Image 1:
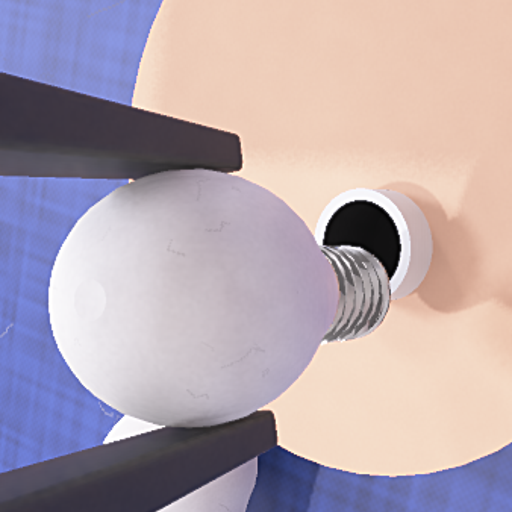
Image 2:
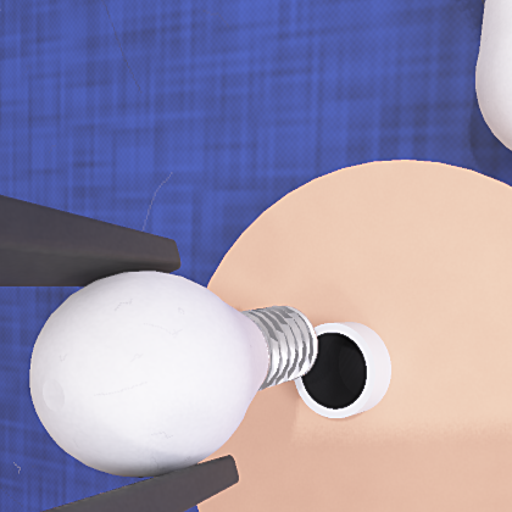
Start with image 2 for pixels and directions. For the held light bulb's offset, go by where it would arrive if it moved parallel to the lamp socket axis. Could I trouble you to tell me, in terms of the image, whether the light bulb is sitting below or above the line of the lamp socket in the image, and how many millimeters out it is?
Above, 8 mm
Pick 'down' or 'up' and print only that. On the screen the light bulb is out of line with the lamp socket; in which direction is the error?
up
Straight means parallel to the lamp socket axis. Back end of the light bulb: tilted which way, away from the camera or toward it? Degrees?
Away from the camera, 3°
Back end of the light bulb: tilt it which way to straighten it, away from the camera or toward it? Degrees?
Toward the camera, 3°
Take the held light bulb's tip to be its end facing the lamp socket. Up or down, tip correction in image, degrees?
Down 5°
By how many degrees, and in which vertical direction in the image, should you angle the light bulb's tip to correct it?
5° down
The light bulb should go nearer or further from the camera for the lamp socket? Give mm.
Nearer, 5 mm.
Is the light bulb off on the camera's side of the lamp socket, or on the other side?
the other side
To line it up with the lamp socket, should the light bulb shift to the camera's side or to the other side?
the camera's side
